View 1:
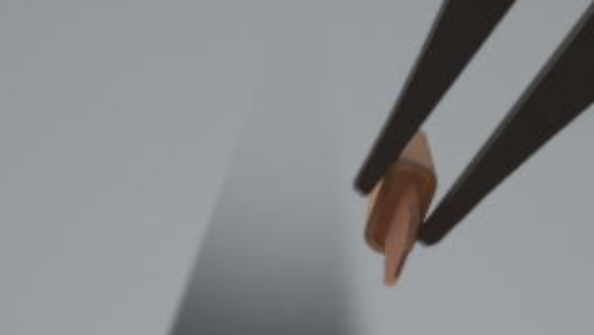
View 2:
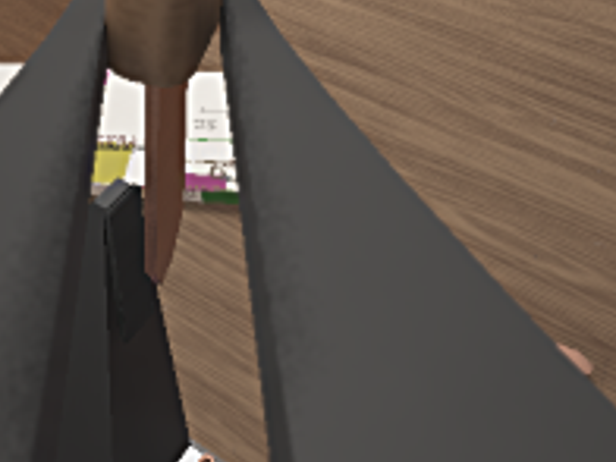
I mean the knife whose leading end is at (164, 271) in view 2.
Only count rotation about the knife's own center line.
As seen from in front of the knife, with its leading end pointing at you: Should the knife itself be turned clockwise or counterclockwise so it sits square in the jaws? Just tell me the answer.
clockwise
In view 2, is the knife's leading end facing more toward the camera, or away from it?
away
